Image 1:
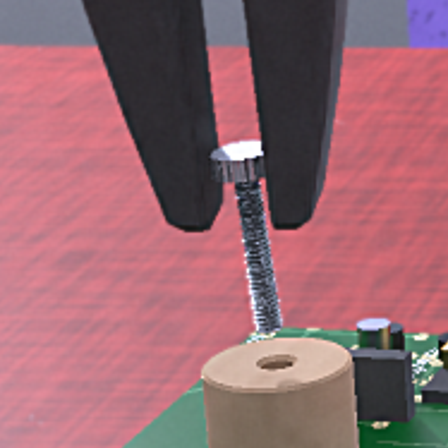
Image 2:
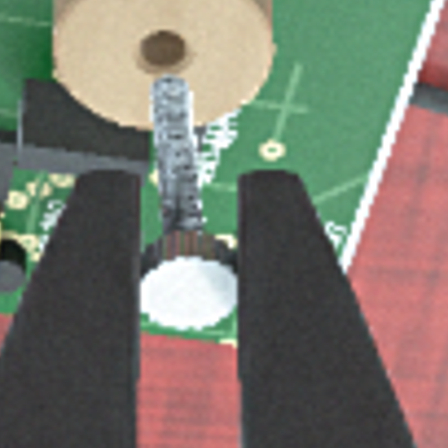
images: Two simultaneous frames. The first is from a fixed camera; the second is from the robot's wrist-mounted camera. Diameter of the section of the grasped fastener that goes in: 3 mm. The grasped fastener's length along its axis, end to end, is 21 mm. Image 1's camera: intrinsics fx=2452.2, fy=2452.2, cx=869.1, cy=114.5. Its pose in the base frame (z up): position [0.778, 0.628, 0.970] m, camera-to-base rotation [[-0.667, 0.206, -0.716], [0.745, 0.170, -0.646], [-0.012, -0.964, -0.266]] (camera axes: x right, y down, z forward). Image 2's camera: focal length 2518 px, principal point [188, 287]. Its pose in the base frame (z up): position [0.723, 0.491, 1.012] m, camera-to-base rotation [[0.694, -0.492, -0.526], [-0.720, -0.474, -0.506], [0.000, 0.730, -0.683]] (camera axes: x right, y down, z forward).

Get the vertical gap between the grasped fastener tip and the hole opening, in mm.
4
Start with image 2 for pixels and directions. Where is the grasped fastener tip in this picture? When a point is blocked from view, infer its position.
[169, 88]
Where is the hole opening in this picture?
[163, 53]
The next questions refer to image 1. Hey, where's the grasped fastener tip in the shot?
[269, 329]
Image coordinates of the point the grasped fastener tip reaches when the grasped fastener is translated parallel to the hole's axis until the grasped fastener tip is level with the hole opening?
[272, 362]
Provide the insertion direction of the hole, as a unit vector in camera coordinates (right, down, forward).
[0.01, 0.96, 0.27]
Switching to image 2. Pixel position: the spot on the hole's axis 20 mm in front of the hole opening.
[161, 243]
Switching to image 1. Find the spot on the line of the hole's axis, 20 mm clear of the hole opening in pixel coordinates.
[263, 192]
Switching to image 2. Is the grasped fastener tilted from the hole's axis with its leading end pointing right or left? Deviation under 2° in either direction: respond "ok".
Left
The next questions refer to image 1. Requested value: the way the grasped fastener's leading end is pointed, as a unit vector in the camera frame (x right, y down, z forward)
[0.08, 0.96, 0.27]
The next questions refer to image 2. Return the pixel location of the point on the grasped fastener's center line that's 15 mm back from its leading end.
[183, 231]
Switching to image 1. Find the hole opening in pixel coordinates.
[277, 362]
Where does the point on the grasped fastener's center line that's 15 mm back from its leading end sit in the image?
[250, 202]
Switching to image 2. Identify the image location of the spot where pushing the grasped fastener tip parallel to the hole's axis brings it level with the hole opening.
[169, 53]
